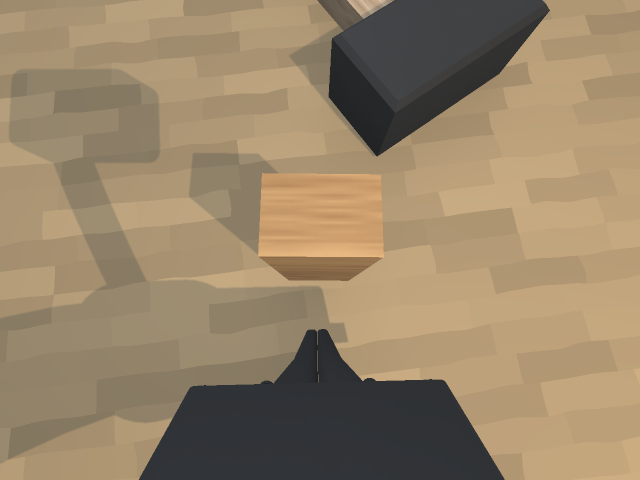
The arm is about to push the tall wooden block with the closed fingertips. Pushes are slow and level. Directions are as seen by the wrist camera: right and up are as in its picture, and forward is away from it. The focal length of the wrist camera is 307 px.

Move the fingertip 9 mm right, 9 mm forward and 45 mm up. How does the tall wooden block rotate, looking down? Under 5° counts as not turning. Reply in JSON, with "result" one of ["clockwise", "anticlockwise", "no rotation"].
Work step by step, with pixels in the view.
The push goes from (317, 341) to (334, 252).
In the view, it goes mostly up.
The center of mass is at (319, 244). Projected to the push's height, it's at (319, 256).
The push's line passes right of the center of mass.
Pushing up, right of the center of mass, turns it counterclockwise.
Answer: {"result": "anticlockwise"}
